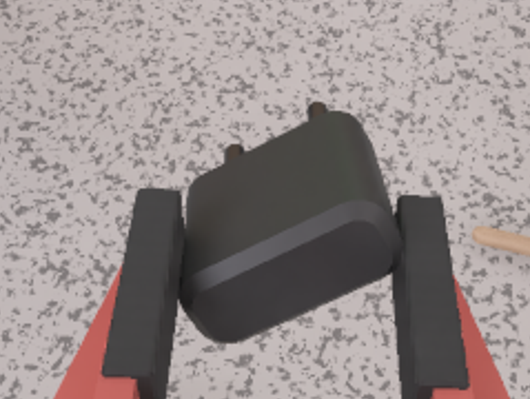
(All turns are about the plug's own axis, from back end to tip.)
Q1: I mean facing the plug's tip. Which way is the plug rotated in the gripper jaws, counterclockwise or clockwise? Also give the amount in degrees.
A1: Clockwise, 29°
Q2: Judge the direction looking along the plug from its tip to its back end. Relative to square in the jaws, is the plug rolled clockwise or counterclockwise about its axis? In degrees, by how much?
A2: Clockwise, 29°
